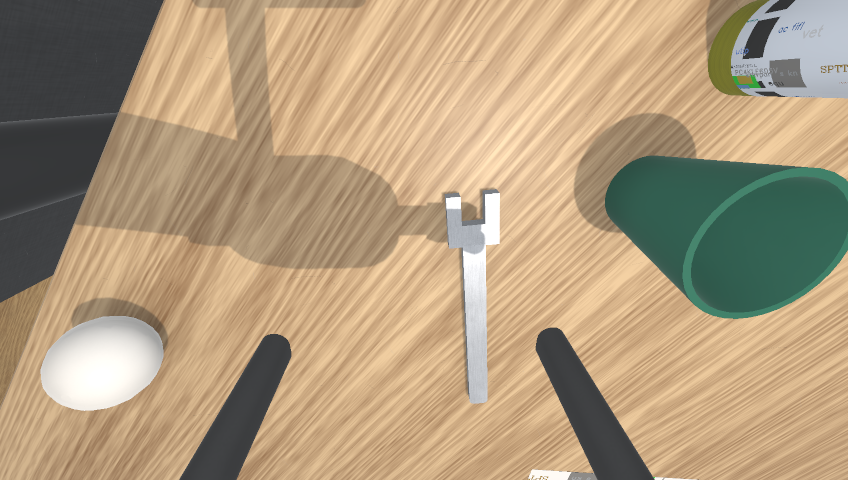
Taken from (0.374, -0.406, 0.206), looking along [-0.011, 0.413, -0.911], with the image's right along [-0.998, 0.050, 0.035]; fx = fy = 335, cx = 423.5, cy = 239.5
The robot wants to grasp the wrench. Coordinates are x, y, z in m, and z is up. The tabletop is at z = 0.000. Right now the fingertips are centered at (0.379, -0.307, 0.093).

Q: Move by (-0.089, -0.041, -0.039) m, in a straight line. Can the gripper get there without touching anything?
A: No.
